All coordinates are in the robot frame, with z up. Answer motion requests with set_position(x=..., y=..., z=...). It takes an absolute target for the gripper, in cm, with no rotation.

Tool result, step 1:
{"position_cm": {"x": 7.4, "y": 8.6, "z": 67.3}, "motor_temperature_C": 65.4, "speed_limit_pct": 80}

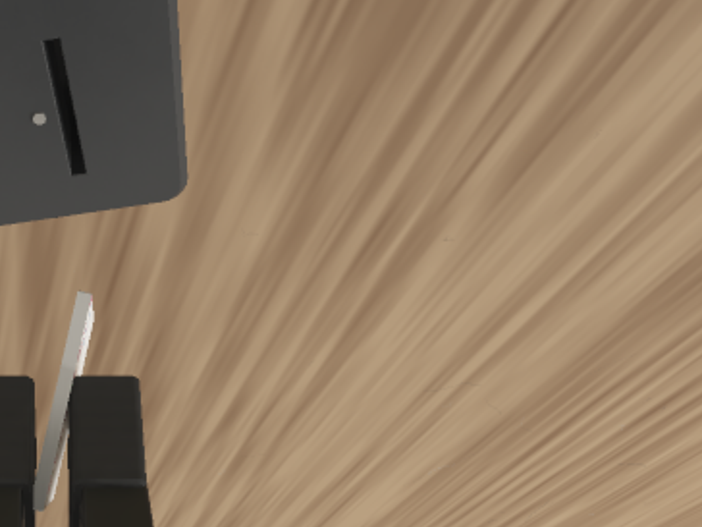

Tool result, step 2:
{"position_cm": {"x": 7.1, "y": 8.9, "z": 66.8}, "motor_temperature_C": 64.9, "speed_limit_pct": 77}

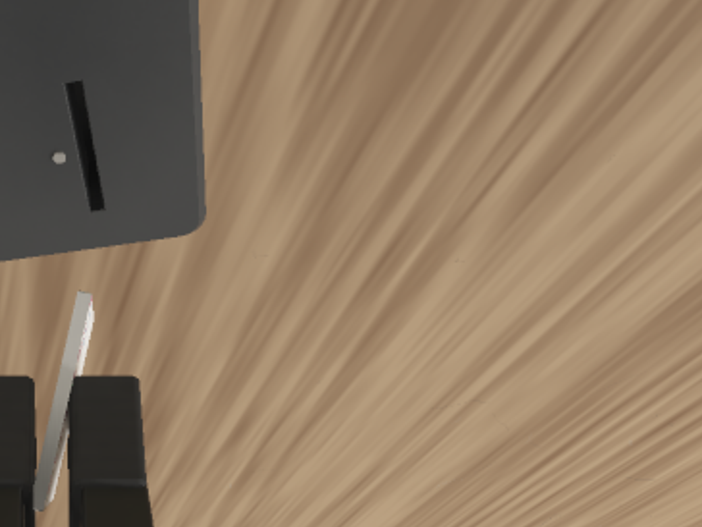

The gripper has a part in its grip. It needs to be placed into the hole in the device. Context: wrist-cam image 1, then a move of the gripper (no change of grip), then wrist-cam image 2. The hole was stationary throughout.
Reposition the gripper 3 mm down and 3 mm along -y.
set_position(x=7.1, y=8.6, z=66.5)
